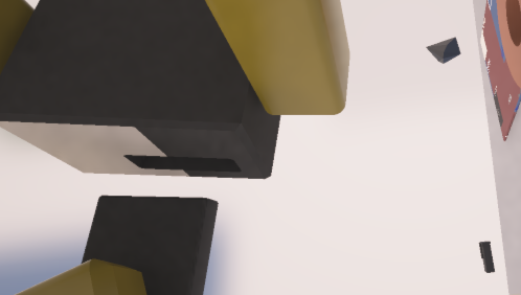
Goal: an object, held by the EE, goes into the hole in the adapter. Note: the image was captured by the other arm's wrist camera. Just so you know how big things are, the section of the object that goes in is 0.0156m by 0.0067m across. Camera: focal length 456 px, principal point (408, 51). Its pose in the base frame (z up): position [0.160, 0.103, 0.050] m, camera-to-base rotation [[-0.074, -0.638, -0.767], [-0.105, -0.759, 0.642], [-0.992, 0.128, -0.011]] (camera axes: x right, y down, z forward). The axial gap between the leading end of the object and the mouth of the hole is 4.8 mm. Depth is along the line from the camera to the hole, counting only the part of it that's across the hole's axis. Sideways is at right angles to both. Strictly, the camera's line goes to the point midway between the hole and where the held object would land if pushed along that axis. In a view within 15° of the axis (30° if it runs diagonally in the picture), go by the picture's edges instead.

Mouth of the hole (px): (185, 163)
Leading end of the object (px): (161, 198)
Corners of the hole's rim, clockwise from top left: (121, 154), (232, 158), (242, 172), (140, 168)
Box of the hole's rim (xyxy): [121, 154, 242, 172]
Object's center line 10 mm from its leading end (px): (146, 269)
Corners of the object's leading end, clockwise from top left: (97, 194), (207, 197), (219, 201), (119, 199)
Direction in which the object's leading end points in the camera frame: [0.01, -0.92, 0.39]
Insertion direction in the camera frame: [0.01, -0.86, 0.51]
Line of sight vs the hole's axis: 75°
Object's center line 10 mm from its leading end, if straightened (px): (142, 269)
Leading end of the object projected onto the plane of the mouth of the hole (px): (170, 167)

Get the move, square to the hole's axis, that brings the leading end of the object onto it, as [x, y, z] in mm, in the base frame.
[1.8, -0.7, -3.4]

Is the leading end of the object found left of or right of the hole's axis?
Left

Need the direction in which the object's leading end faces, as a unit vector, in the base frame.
[0.29, 0.95, -0.13]

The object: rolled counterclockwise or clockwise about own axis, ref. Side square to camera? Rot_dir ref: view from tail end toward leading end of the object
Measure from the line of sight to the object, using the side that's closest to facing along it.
Counterclockwise

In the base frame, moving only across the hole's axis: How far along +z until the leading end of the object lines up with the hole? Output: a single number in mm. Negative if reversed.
-3

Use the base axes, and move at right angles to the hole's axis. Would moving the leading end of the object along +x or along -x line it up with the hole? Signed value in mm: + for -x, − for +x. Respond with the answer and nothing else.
-2

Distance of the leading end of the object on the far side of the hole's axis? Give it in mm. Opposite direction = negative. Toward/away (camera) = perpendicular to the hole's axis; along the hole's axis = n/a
3

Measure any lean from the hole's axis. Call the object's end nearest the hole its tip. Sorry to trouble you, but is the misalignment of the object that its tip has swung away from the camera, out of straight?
No

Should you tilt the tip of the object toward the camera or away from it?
away
